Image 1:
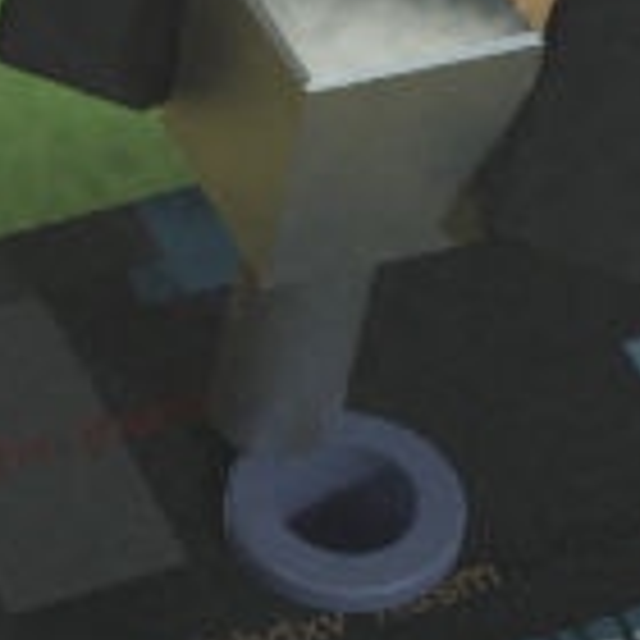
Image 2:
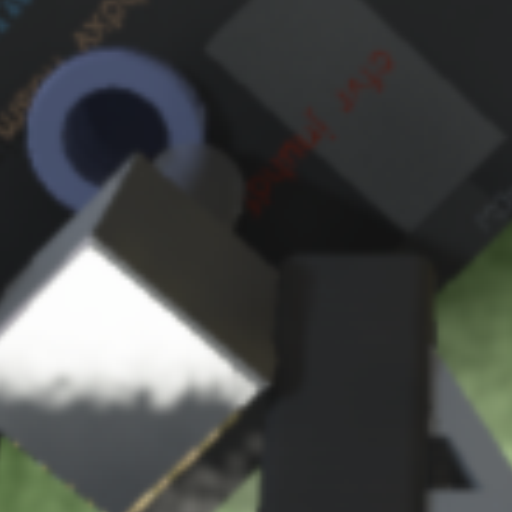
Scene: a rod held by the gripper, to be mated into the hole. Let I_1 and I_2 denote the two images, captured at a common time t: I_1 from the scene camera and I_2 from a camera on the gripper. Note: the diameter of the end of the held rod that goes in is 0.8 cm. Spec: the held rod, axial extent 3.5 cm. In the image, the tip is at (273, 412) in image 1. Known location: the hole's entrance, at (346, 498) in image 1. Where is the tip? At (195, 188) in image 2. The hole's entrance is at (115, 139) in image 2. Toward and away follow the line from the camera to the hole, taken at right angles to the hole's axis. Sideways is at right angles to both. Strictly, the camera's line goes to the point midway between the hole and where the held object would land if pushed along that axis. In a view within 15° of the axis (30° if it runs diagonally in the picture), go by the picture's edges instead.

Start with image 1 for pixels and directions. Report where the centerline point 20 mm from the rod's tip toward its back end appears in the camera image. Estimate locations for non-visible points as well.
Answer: (326, 171)

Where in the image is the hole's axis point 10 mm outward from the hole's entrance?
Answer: (365, 388)

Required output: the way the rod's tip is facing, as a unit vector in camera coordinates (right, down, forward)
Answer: [-0.09, 0.68, 0.73]

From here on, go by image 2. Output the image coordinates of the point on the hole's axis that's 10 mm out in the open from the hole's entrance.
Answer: (91, 174)

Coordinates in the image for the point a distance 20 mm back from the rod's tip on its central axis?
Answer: (148, 291)

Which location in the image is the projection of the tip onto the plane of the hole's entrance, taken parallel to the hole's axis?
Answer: (196, 187)

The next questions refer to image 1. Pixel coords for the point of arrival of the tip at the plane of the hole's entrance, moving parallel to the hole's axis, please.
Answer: (272, 417)

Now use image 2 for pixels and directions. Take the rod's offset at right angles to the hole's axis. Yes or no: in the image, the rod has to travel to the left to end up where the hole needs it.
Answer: Yes

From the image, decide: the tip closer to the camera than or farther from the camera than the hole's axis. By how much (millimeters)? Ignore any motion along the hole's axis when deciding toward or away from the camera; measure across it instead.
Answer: 0.2 mm farther

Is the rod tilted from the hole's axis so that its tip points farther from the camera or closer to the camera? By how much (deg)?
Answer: 5° closer

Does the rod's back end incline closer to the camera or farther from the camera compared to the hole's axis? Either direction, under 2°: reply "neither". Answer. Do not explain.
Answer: Farther
